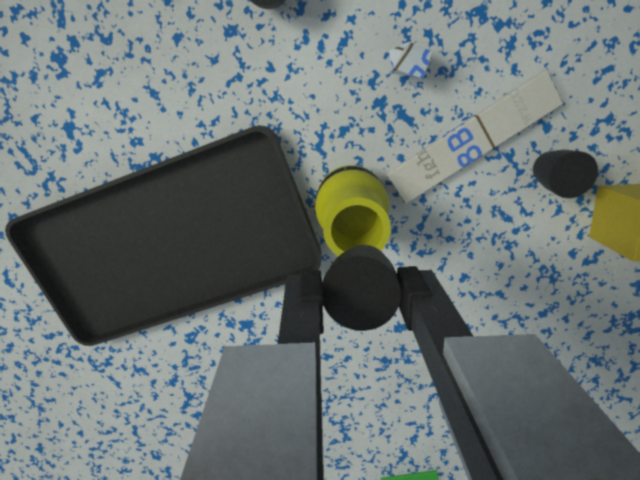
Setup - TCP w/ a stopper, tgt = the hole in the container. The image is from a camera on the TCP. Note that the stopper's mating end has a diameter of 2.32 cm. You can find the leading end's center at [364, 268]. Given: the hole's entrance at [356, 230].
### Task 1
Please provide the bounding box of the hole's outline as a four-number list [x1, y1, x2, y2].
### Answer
[330, 205, 382, 254]
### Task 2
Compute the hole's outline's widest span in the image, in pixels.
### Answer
52 px
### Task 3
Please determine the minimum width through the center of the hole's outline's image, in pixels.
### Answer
49 px
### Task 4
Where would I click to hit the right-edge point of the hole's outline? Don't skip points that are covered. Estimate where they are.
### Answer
[382, 225]
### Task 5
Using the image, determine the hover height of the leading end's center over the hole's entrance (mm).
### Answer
40.4 mm
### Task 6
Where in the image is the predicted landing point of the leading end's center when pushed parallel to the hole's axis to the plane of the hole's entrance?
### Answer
[357, 232]
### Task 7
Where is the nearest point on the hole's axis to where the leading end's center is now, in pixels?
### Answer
[364, 265]
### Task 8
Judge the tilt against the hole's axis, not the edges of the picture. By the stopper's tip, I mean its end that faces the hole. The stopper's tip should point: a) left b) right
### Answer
a
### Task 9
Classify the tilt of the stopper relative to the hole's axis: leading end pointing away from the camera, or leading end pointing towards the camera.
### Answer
away
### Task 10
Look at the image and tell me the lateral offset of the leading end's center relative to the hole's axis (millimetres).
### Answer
1.3 mm
